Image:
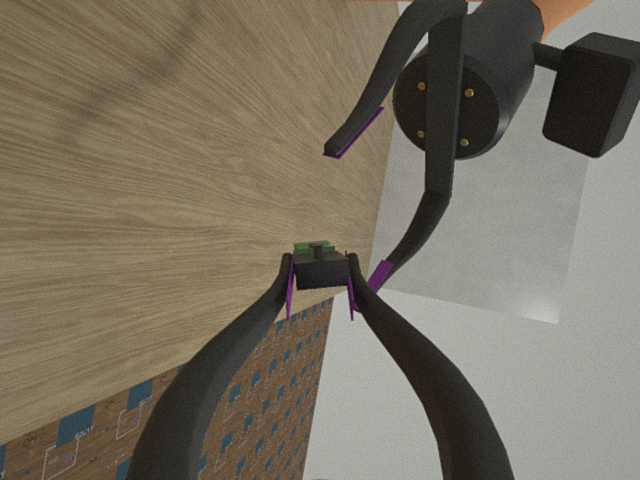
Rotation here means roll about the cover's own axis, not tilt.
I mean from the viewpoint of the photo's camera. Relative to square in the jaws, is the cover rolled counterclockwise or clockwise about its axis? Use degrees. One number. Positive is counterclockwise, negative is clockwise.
+4.7
